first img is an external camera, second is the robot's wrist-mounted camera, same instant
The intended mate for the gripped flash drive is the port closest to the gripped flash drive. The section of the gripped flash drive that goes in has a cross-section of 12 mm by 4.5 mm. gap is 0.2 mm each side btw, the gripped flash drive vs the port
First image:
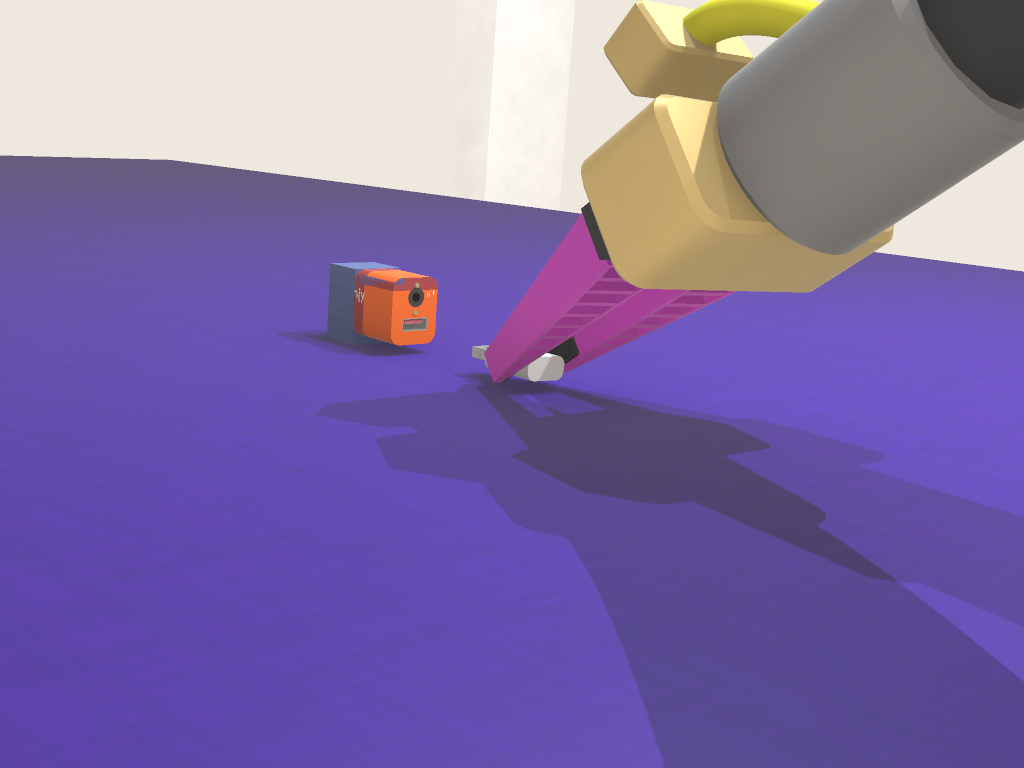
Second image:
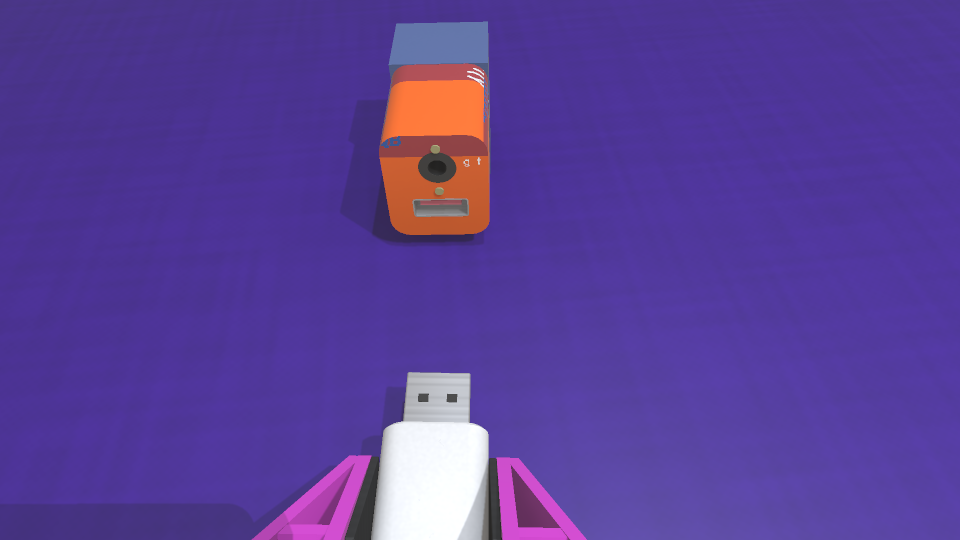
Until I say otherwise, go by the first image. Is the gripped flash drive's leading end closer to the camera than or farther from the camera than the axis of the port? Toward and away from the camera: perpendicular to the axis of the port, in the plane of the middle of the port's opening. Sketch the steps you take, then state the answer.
The first image: leading end at [483, 351], port at [414, 324]
The second image: leading end at [439, 378], port at [441, 207]
Let g be the gap along the axis, d the offset away from the first image's camera, and s the offset downward in the first image
s ≈ 3.1 mm
In the first image it looks 29.5 mm out along the axis: 0.62 g + 0.79 d = 29.5
In the second image it looks 2.0 mm across the axis (right is positive): 0.99 d - 0.14 s = 2.0
Solving: g = 44.4 mm, d = 2.5 mm
Final answer: farther
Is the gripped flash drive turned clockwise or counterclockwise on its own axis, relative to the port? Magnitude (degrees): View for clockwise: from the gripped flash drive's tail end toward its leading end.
3° clockwise
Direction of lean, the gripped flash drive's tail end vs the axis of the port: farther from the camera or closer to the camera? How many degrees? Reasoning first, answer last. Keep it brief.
Leading end at [483, 351]
30 mm back along its center line: [532, 364]
If it were straight, that would be at [532, 364]
The difference has a component of 0.0 px closer to the camera
At about 1.87 px/mm, that's 0.0 / 1.87 = 0.0 mm
Its tail end leans asin(0.0 / 30) = 0° that way
Final answer: 0°
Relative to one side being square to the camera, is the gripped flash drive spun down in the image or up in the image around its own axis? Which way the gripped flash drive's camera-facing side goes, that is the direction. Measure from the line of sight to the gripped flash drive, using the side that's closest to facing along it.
down
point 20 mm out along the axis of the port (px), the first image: [443, 332]
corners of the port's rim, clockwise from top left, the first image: [403, 319], [426, 318], [425, 329], [402, 330]
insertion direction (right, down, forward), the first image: [-0.65, -0.20, 0.73]
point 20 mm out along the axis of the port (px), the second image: [436, 270]
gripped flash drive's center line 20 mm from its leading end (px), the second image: [433, 476]
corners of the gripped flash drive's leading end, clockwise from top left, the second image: [407, 371], [470, 372], [470, 385], [408, 384]
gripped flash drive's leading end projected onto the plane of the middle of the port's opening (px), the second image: [448, 219]
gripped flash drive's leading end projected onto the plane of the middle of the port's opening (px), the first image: [417, 332]
